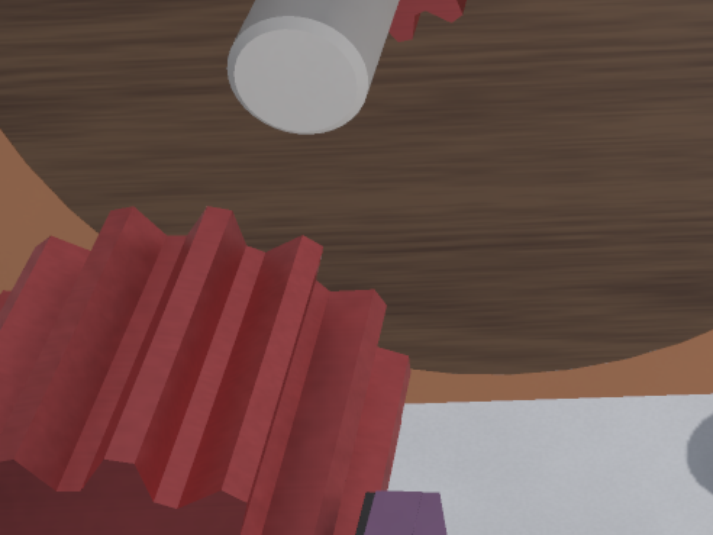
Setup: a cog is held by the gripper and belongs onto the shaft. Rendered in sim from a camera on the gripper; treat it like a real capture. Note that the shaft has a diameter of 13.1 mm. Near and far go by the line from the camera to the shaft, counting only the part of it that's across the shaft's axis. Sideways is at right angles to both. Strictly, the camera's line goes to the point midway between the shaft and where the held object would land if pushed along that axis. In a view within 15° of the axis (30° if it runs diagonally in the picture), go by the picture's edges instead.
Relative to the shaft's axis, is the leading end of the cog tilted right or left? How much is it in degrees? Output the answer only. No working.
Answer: left, 1.3 degrees
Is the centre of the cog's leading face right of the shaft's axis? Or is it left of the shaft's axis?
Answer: right
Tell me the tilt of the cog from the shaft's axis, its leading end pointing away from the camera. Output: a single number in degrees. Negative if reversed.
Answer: -0.7
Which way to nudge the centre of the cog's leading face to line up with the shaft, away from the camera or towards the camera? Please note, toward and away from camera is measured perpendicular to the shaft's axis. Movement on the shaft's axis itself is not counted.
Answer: towards
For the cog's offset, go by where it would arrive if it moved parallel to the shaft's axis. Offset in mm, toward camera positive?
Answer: -3.7 mm
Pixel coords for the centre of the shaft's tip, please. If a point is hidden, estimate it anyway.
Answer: (295, 81)
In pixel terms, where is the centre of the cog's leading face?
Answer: (205, 364)
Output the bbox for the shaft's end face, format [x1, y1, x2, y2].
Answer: [234, 29, 356, 131]
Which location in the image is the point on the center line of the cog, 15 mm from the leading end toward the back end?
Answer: (147, 524)
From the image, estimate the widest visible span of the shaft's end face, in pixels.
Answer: 125 px
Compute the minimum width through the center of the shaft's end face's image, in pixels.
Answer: 99 px
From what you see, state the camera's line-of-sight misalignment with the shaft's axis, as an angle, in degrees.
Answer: 35.8 degrees
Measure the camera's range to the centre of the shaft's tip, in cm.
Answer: 14.9 cm
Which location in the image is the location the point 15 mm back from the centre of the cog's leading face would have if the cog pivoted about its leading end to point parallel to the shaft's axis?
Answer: (143, 520)
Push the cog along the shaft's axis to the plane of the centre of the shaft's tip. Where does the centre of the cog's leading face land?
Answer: (302, 118)
